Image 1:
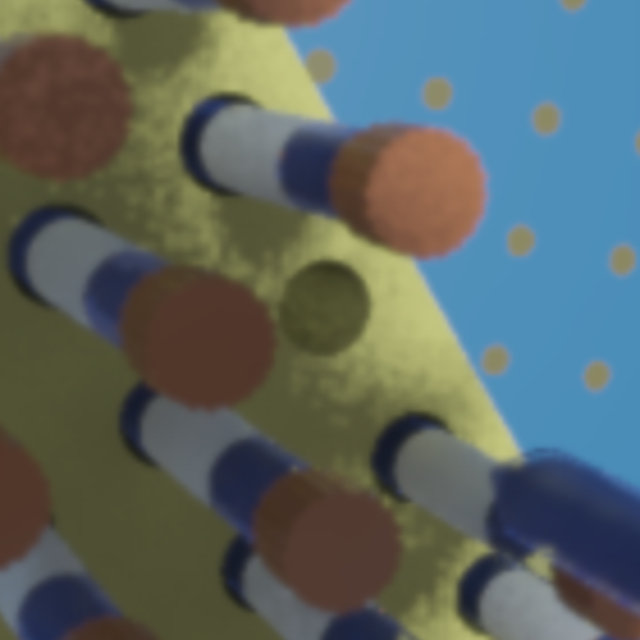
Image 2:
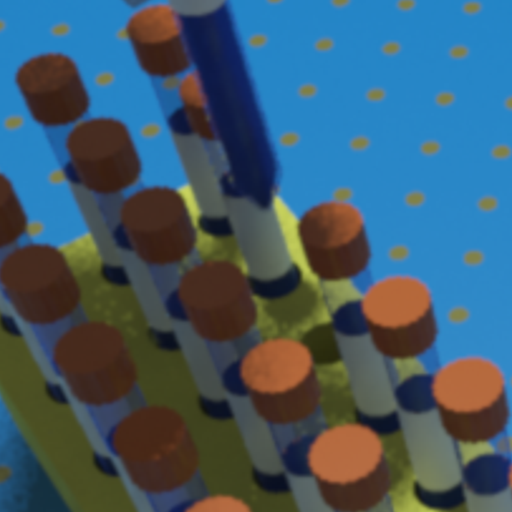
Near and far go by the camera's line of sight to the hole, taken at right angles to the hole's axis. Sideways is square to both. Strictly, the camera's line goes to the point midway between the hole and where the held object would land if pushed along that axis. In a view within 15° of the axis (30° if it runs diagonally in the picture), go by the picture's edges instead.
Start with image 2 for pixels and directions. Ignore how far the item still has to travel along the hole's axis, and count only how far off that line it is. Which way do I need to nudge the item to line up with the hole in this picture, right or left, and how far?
Right, 3 mm
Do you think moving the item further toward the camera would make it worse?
Yes
